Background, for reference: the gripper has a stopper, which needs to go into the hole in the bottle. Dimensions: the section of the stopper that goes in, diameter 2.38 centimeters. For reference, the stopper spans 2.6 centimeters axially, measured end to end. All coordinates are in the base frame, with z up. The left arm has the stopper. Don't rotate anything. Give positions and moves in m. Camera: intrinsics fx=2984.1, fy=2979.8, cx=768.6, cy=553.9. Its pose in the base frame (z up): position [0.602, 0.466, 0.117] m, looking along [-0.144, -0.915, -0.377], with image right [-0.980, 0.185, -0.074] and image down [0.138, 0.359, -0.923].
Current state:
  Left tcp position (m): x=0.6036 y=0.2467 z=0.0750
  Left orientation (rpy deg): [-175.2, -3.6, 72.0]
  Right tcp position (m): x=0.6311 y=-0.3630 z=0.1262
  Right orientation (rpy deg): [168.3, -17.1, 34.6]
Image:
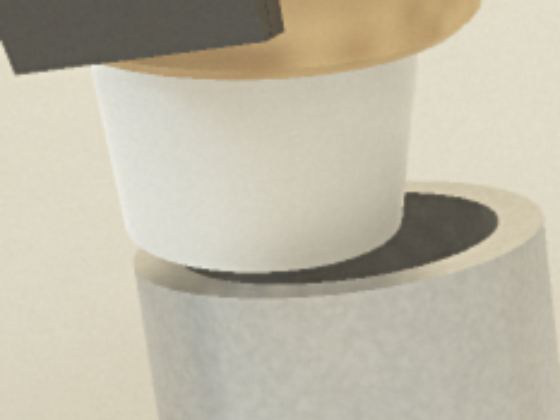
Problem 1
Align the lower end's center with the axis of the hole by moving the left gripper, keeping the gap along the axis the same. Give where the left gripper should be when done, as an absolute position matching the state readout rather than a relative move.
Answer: x=0.5982 y=0.2479 z=0.0750
